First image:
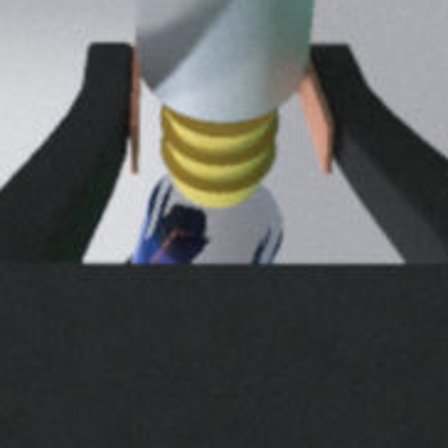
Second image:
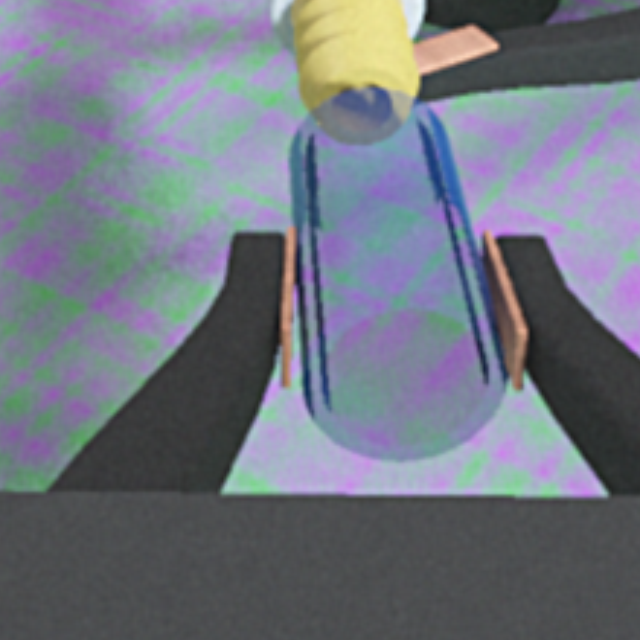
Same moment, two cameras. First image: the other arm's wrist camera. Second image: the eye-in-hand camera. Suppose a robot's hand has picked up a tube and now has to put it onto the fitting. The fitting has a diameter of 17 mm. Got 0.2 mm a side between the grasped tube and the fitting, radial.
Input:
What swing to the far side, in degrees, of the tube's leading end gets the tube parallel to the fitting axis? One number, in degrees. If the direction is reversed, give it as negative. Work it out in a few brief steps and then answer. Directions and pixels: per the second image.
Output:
If it were straight, the tube would be seen about 38° from end-on
It's seen about 28° from end-on
Its tail end leans 38 - 28 = 10° to the near side, so its leading end points to the far side
Answer: -10
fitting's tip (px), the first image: (217, 170)
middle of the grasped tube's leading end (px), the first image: (216, 217)
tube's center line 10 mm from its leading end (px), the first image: (203, 252)
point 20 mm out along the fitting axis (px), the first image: (213, 248)
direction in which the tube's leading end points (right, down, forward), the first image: [0.16, -0.68, -0.71]
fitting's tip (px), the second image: (362, 107)
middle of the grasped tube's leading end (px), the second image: (370, 160)
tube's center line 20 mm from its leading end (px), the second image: (382, 238)
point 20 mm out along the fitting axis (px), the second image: (376, 199)
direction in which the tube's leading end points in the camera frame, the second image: [-0.06, -0.46, 0.89]
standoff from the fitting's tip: 11.6 mm
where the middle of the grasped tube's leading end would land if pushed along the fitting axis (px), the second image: (362, 108)
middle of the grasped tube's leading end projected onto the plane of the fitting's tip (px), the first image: (218, 170)
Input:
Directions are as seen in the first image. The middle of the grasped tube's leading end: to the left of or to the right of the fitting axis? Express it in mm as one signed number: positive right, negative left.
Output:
0.1
